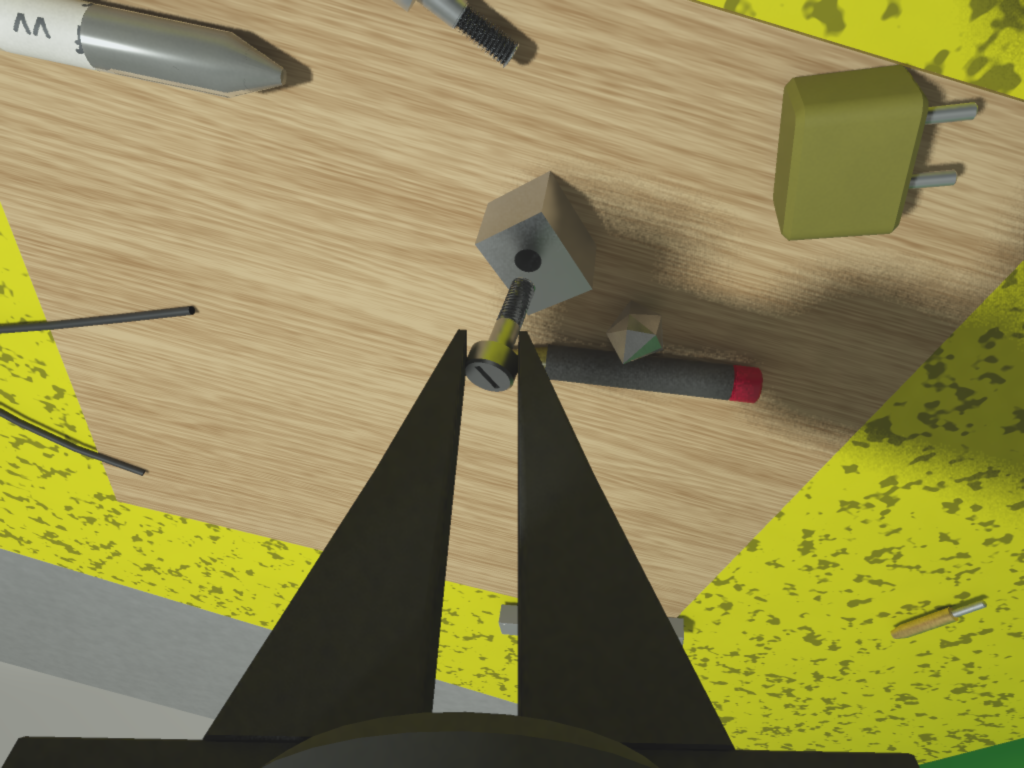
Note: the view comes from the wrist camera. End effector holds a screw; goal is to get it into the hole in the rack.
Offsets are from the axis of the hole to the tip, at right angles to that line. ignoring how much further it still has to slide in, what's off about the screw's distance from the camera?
it's too far
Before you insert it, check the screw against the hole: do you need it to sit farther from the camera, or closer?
Closer
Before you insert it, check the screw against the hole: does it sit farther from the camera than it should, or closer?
Farther
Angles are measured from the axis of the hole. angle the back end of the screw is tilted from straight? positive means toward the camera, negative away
-11°
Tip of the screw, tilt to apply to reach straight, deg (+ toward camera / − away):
-11°
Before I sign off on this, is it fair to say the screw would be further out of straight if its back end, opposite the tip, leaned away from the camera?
Yes
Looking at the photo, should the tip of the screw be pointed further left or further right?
It should be pointed further left.
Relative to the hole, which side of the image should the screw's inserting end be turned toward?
Left
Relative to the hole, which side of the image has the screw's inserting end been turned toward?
Right
